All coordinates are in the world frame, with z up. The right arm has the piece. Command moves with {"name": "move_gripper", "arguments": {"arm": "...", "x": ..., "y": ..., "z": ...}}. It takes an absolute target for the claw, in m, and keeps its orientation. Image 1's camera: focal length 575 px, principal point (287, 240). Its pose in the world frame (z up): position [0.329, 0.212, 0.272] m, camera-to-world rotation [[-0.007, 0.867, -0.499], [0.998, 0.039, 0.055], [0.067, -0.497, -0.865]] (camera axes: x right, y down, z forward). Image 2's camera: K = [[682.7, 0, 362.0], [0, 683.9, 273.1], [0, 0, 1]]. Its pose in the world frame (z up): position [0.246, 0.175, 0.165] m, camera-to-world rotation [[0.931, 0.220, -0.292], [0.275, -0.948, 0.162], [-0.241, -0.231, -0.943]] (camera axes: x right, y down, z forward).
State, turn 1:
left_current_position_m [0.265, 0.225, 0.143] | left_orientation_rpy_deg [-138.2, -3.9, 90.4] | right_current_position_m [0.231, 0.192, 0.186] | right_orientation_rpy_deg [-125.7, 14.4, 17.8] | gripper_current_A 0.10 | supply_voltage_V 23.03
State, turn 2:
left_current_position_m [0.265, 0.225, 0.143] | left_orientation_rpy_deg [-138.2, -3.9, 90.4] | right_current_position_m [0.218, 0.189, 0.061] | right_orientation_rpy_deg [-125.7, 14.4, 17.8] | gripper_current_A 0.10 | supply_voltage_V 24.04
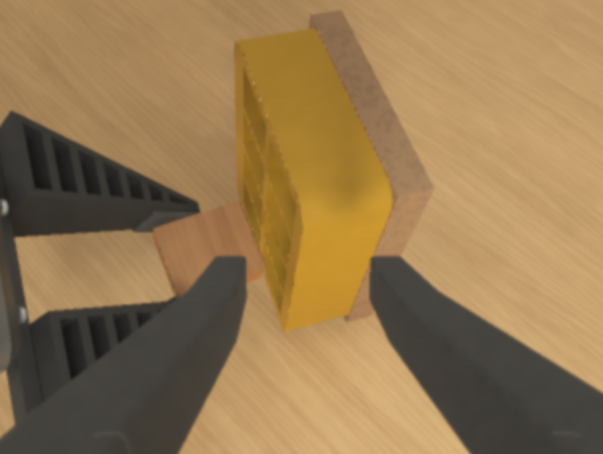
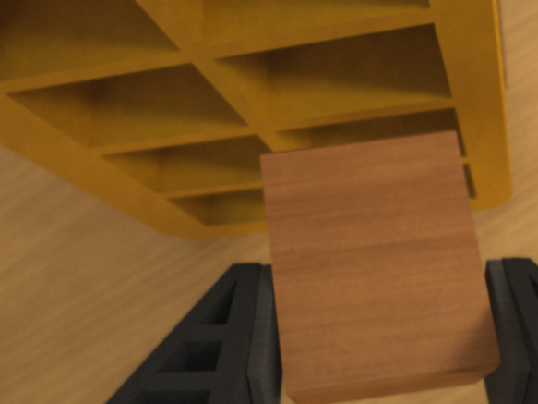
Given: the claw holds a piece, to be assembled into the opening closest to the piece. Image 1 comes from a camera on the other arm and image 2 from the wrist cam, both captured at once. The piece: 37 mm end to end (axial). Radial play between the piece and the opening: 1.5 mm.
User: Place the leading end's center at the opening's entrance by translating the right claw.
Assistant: {"name": "move_gripper", "arguments": {"arm": "right", "x": 0.214, "y": 0.200, "z": 0.070}}

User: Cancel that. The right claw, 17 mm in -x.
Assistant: {"name": "move_gripper", "arguments": {"arm": "right", "x": 0.201, "y": 0.189, "z": 0.061}}

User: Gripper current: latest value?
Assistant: 0.10 A
